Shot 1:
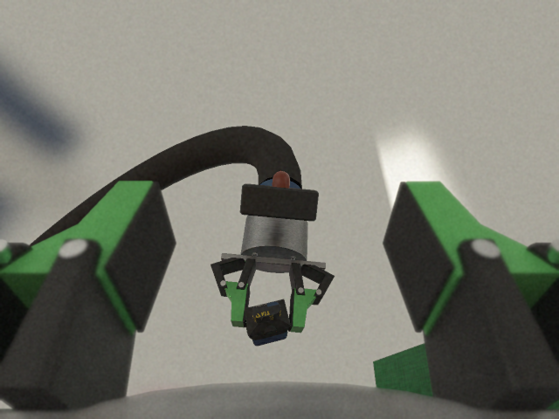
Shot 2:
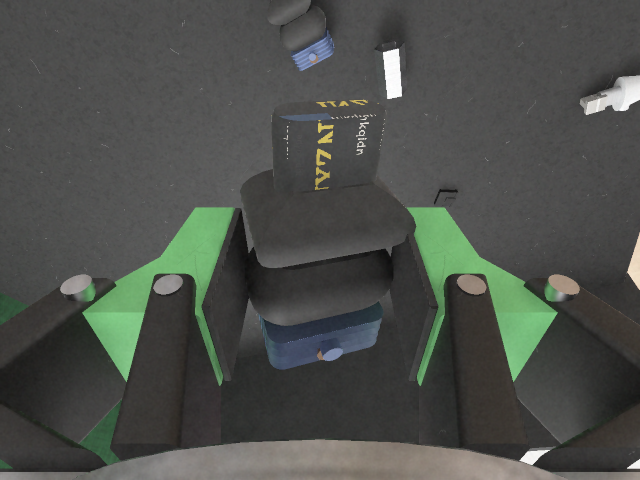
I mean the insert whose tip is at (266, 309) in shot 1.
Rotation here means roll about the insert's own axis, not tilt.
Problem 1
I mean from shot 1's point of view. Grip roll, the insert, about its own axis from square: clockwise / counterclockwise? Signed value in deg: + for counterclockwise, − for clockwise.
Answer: 18
